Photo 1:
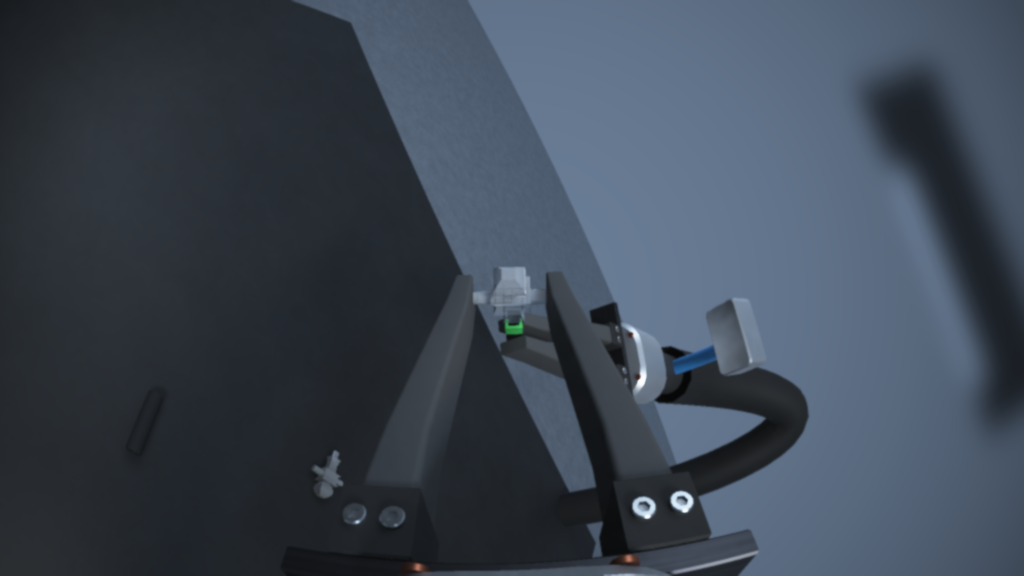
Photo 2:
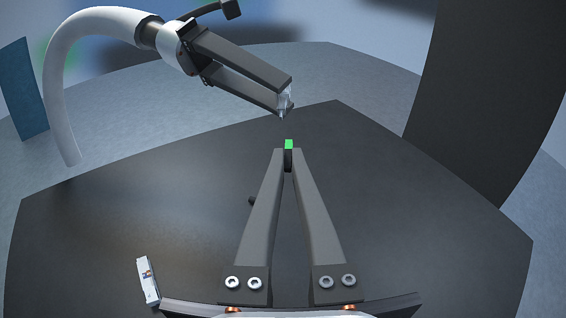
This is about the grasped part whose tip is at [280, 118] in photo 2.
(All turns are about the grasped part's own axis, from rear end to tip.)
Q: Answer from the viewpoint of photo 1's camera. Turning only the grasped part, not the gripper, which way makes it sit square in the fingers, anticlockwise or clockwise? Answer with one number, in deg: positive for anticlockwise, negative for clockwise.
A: 2
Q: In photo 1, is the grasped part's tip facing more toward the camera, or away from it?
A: Away
